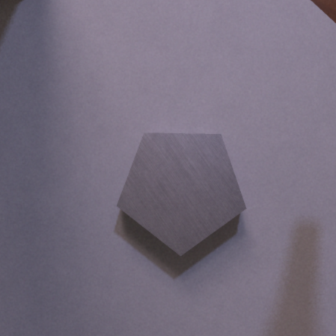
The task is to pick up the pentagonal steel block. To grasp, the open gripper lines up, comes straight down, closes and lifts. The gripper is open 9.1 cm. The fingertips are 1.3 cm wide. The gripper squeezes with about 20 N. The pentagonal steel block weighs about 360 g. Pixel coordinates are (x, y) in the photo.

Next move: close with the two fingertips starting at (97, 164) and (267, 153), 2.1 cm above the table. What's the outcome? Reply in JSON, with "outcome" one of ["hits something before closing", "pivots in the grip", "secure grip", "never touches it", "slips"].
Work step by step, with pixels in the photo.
Way in: clear.
Between the pads: nothing. They close 0.7 cm short of it.
Answer: {"outcome": "never touches it"}
